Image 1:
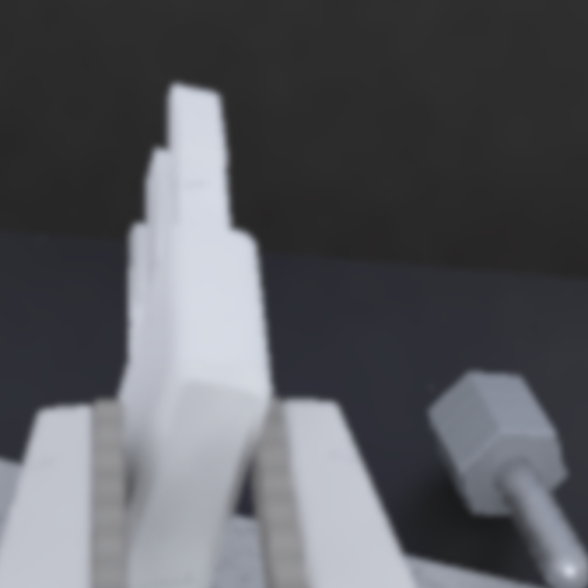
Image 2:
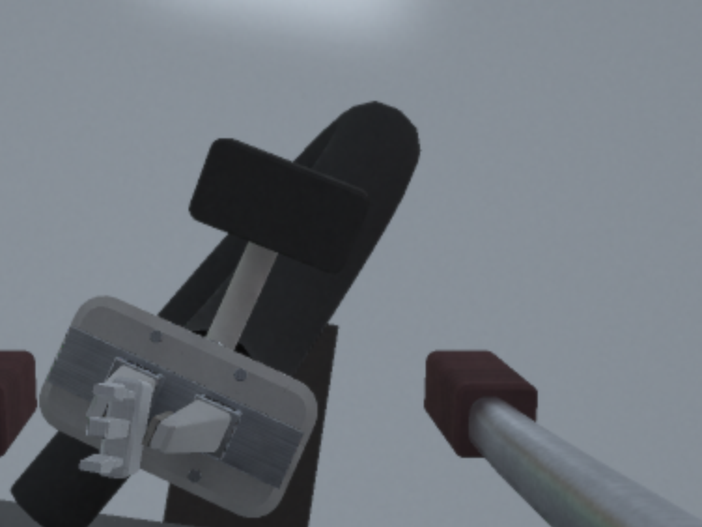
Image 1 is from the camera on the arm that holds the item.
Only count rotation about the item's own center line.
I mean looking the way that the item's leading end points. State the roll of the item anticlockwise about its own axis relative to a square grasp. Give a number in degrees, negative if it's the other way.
-15
